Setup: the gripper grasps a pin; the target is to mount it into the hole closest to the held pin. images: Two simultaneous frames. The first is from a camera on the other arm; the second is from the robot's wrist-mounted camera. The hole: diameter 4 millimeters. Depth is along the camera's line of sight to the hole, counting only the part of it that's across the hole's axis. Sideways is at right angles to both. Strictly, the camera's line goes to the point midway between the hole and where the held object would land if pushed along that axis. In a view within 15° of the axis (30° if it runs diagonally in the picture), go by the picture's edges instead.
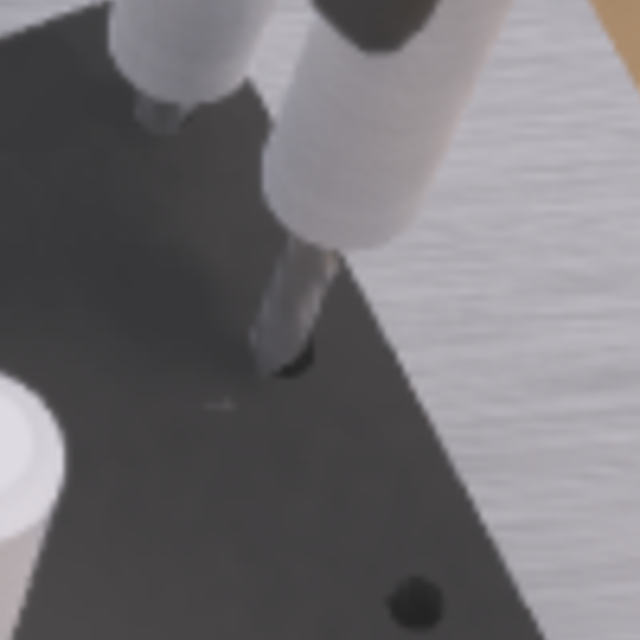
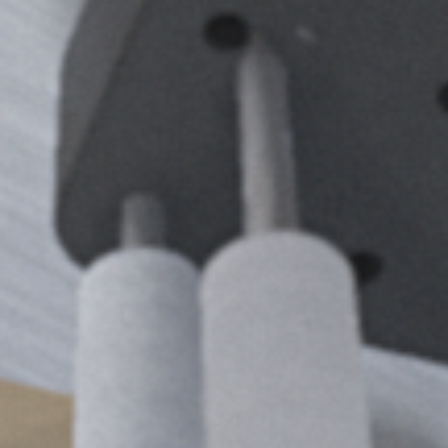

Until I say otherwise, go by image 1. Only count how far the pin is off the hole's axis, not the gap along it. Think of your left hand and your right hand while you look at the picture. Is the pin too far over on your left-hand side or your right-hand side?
It's too far over on the left-hand side.
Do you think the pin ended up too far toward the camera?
Yes
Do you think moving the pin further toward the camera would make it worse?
Yes
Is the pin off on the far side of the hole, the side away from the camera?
No
